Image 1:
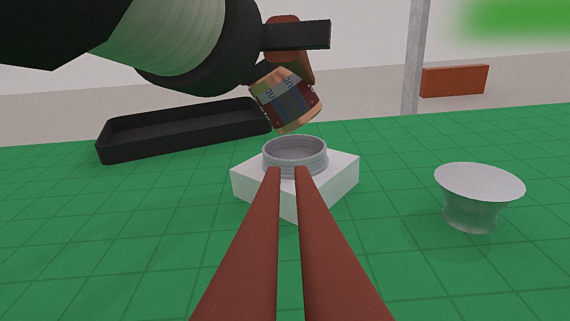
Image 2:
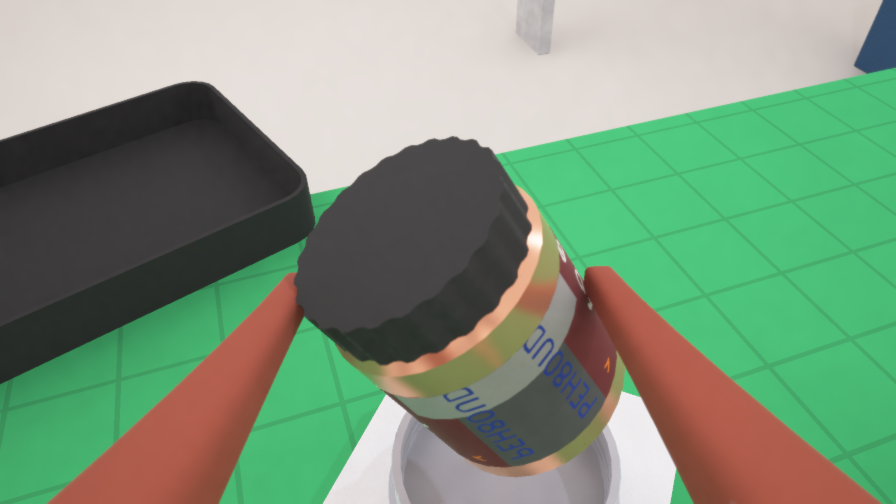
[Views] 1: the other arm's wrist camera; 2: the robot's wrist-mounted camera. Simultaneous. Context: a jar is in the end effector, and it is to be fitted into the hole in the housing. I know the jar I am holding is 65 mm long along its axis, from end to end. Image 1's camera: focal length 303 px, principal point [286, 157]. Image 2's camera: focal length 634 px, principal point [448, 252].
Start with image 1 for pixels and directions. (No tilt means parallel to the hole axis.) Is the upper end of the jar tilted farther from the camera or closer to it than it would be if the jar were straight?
farther

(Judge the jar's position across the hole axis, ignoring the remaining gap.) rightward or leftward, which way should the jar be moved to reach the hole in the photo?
leftward

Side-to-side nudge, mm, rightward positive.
-7.7 mm

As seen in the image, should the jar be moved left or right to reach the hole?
Left

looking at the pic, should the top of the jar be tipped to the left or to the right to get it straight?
right

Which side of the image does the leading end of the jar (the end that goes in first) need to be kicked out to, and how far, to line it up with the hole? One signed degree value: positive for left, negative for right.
28.4°

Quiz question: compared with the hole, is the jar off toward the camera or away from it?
Away from it
